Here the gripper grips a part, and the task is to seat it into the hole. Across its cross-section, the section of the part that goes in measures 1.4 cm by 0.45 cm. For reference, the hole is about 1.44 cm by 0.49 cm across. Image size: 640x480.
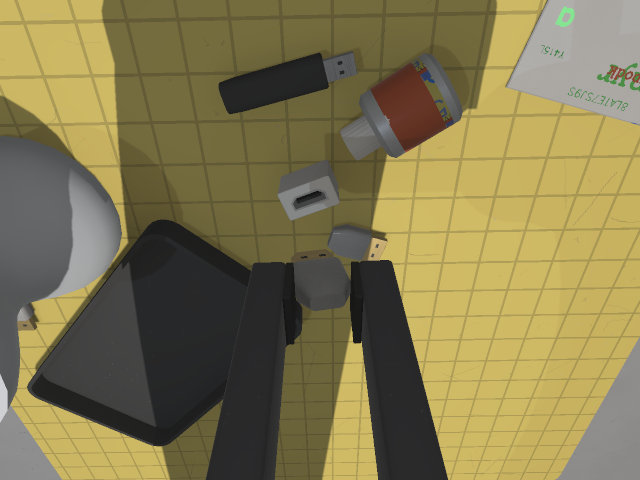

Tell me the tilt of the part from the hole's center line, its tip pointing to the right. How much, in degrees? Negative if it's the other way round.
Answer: -10.2
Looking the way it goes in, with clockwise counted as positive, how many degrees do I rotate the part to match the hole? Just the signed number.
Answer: -20.8
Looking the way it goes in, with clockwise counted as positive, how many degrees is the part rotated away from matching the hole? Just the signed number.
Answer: +20.8
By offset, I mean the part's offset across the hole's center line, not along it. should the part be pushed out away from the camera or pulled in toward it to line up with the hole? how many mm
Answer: pushed out away from the camera, 1 mm
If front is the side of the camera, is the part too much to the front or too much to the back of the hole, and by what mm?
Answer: Too much to the front, 1 mm.
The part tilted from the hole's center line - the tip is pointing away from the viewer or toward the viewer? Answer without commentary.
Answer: away
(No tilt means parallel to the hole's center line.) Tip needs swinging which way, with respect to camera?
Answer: Toward the camera.
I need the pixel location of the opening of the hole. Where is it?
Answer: (308, 199)
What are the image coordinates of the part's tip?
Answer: (311, 256)
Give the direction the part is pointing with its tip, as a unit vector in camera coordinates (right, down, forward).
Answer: [-0.19, -0.43, 0.88]
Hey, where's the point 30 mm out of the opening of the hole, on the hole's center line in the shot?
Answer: (307, 236)
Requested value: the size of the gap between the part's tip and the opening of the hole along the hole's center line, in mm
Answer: 44
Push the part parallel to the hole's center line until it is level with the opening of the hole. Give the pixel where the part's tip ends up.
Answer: (312, 196)
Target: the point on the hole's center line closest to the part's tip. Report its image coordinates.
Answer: (306, 258)
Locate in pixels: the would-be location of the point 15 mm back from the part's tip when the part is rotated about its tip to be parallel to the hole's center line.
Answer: (310, 284)
